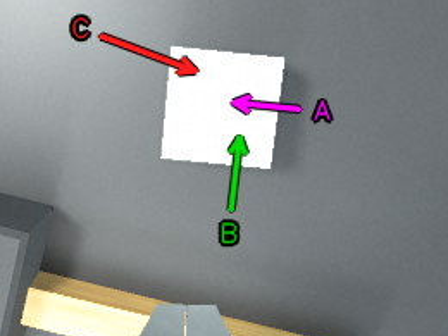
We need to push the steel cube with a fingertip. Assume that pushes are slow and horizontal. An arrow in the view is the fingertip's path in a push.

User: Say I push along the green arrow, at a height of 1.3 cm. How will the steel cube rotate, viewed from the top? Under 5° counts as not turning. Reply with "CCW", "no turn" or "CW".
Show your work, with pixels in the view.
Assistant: The push goes from [231, 209] to [239, 138].
In the view, it goes mostly up.
The center of mass is at [219, 103].
The push's line passes right of the center of mass.
Pushing up, right of the center of mass, turns it counterclockwise.
Answer: CCW
